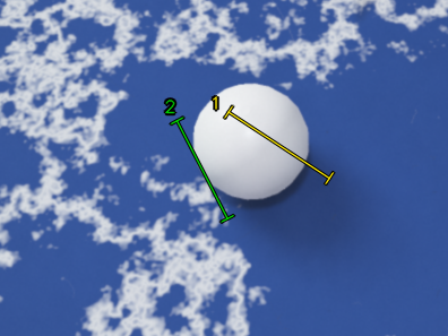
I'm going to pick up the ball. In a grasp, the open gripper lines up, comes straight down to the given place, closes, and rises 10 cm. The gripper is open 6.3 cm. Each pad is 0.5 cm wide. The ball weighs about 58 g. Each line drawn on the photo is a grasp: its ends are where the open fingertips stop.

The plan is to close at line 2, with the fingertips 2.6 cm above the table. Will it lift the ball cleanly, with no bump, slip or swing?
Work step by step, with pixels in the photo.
Open fingertips: (177, 120) and (227, 218)
Way in: clear.
The fingers overlap it by 1.5 cm from their tips.
They meet a corner or a slope.
That's too steep for friction to hold.
Answer: No
